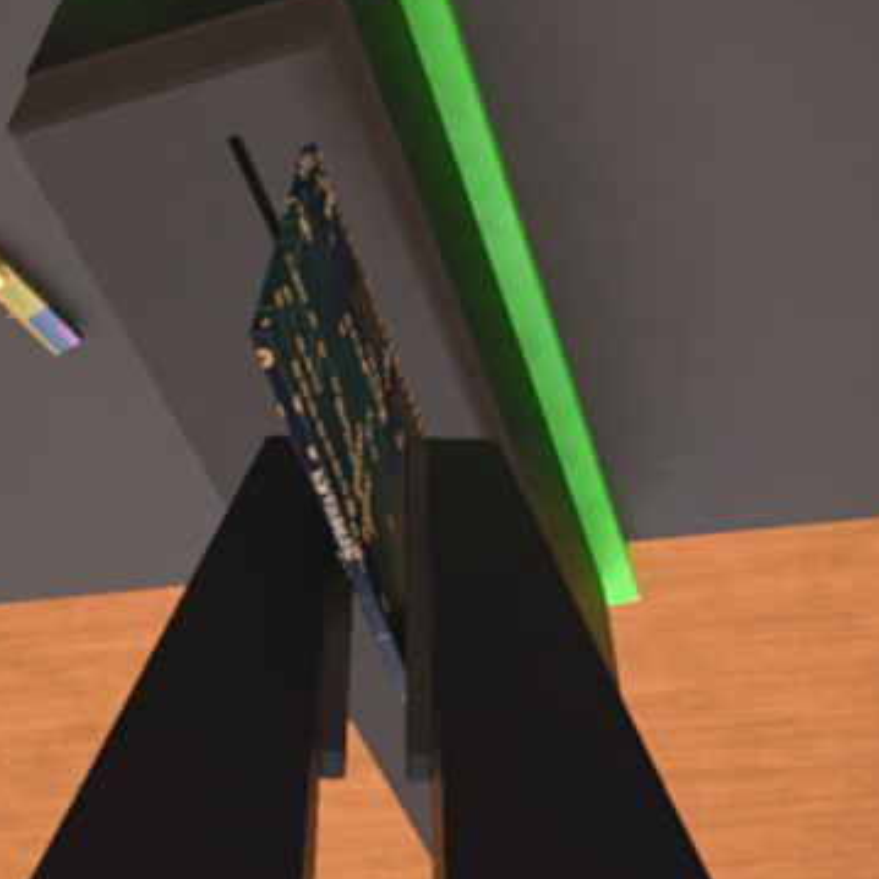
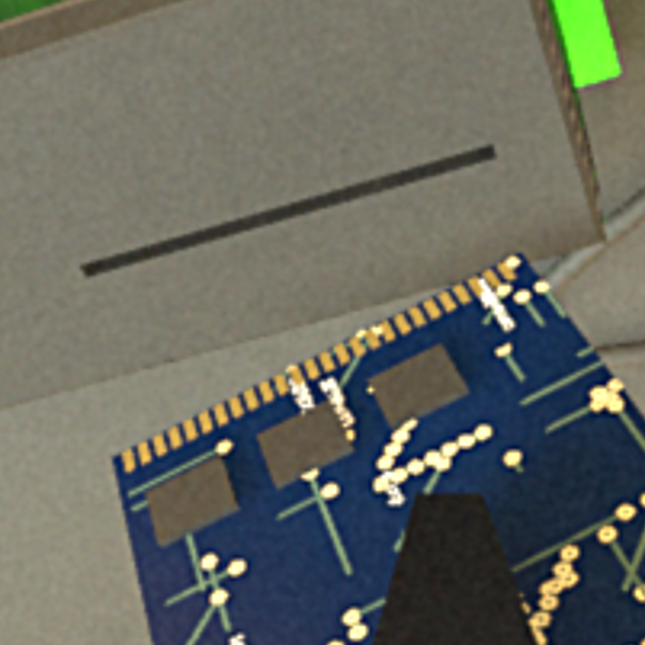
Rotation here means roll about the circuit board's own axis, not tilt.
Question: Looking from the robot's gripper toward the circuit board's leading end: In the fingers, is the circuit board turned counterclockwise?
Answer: yes
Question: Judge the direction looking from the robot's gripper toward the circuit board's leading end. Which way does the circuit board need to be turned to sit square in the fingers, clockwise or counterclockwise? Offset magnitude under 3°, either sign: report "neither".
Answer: clockwise
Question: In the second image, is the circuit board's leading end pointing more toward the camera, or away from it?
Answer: away
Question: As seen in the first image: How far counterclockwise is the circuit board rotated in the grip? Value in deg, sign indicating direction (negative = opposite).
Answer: 20
